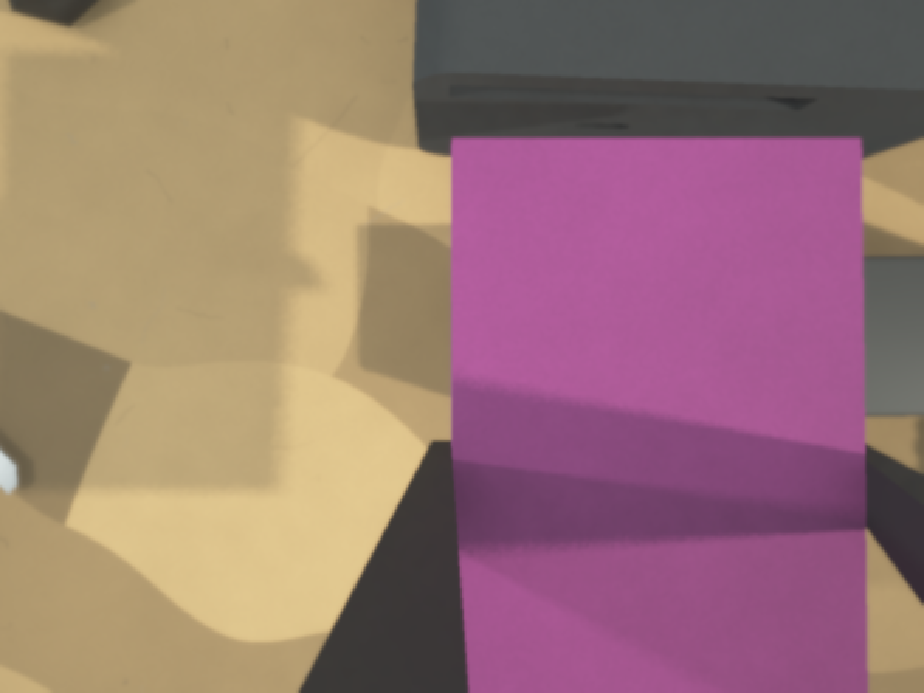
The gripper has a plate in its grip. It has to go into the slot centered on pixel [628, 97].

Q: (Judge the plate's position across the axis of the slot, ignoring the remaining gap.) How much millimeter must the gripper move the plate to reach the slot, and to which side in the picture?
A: 3 mm to the left
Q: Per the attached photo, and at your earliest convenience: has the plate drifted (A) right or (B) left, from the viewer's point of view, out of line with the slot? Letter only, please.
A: A
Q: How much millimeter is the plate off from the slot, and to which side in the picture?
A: 3 mm to the right
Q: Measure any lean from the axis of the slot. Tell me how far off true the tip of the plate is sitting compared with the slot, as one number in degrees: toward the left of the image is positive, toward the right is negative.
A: 3°
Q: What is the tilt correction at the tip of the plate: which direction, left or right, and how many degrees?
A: Right, 3°
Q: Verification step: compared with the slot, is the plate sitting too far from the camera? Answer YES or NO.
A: NO
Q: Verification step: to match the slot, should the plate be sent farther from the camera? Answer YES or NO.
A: YES
